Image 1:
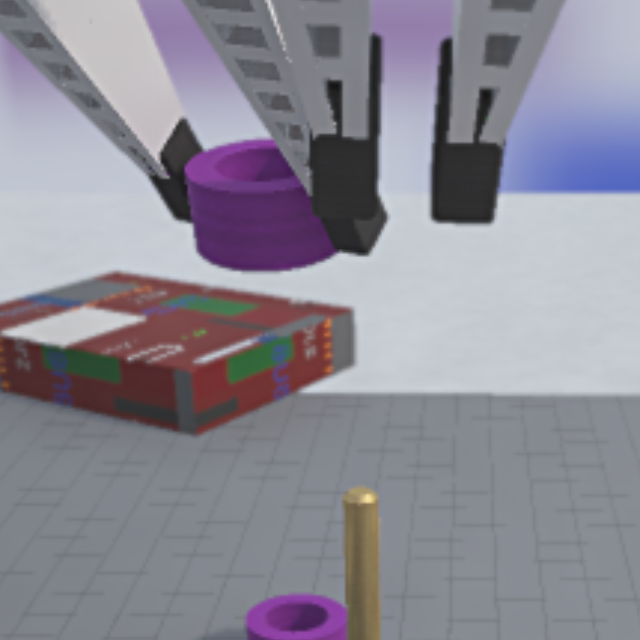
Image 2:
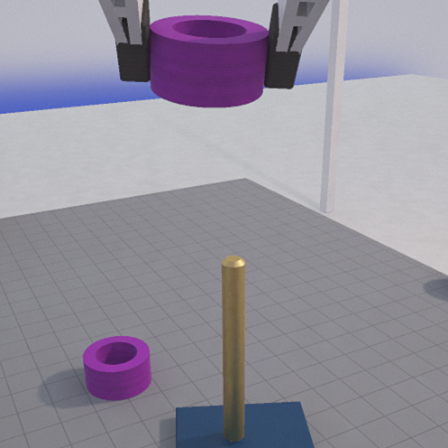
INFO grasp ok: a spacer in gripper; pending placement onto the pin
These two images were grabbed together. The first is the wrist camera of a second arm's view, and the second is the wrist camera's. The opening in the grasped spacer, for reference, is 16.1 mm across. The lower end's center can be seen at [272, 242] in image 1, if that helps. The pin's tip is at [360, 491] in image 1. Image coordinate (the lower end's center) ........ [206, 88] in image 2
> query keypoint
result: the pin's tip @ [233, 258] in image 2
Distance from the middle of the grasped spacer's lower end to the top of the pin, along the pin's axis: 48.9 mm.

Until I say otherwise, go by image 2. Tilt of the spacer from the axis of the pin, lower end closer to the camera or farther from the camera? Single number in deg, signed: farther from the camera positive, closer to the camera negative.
10
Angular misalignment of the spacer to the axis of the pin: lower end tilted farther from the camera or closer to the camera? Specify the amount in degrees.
farther, 10°
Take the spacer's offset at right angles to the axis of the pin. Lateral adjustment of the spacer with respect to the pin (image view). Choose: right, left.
Right
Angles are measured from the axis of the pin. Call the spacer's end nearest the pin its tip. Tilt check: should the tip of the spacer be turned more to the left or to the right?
right
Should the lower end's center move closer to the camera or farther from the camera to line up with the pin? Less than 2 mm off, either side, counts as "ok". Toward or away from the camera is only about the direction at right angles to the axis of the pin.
farther
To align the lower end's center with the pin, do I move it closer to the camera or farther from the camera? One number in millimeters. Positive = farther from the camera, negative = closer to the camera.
16
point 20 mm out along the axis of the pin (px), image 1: [357, 390]
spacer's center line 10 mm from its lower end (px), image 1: [266, 182]
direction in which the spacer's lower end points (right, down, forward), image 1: [0.03, 0.78, 0.62]
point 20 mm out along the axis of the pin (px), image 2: [233, 190]
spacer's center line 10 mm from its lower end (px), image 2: [208, 43]
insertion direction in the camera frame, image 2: [0.02, 0.91, 0.42]
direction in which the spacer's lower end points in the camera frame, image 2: [-0.05, 0.82, 0.57]
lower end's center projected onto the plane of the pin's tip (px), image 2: [211, 282]
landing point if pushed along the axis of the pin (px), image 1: [287, 512]
